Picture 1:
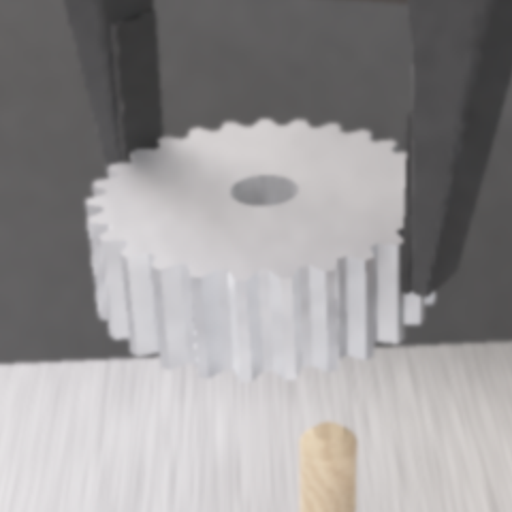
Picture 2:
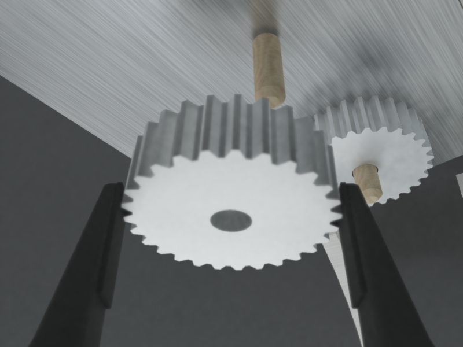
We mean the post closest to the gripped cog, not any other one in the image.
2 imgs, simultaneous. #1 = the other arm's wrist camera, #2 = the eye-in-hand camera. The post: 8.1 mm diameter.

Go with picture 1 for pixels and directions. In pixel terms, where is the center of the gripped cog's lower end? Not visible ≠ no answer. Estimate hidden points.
(268, 282)
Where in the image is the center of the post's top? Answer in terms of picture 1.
(328, 431)
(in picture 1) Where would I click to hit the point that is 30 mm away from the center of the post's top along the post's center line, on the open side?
(329, 248)
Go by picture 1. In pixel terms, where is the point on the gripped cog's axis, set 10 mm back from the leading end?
(265, 218)
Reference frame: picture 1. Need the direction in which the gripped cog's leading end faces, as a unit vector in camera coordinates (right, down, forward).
[-0.01, 0.90, 0.43]
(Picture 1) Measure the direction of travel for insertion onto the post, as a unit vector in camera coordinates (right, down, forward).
[-0.03, 0.89, 0.45]
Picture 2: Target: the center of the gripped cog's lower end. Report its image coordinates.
(233, 168)
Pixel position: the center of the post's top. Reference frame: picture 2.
(270, 102)
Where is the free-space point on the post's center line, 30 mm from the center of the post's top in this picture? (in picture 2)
(277, 197)
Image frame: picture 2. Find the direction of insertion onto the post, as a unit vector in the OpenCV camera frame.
[0.00, -0.79, 0.61]
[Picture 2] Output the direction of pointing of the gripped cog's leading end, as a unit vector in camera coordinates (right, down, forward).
[0.04, -0.79, 0.62]
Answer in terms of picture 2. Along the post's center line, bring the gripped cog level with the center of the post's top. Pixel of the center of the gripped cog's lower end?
(233, 104)
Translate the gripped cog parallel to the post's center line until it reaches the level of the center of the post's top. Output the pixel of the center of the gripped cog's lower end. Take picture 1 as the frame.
(271, 408)
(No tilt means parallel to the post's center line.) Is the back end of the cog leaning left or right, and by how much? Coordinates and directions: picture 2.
Left, 2°
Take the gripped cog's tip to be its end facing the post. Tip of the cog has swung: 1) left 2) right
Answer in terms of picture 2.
2
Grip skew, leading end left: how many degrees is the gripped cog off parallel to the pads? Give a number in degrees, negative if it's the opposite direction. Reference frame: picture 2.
-2
